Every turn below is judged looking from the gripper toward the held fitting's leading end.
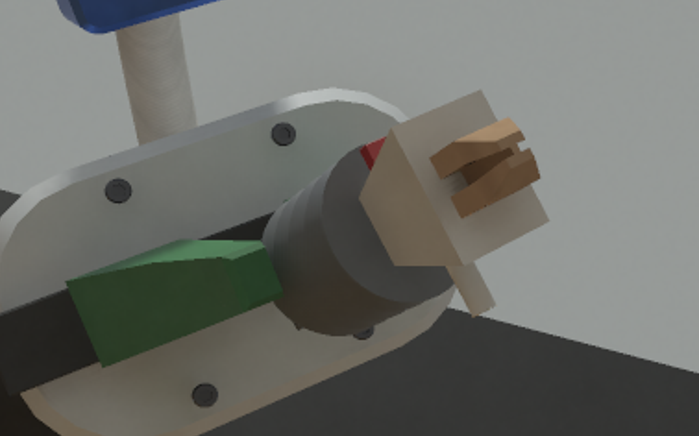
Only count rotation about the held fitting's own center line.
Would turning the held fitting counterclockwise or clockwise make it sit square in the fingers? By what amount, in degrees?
counterclockwise, 5°
